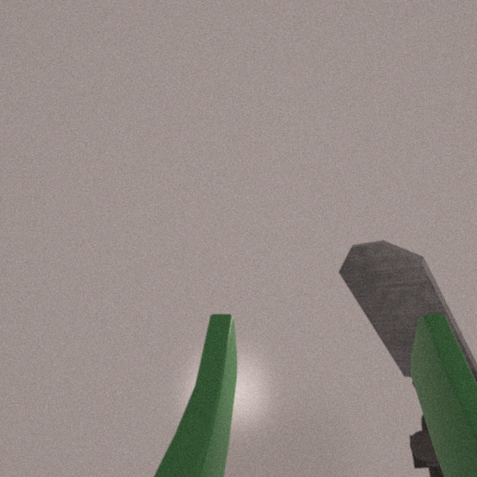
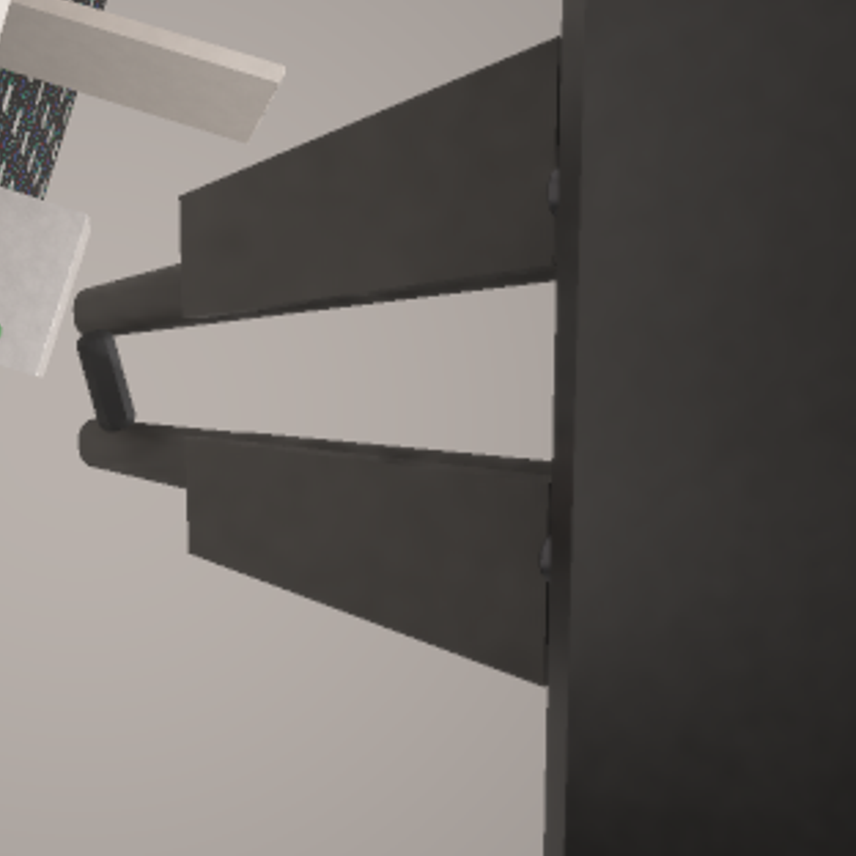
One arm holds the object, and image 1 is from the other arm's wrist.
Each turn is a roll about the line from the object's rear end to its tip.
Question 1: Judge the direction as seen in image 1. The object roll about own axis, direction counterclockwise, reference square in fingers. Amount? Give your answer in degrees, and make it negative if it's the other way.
-14

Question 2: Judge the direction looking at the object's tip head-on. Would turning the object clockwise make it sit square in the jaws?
no
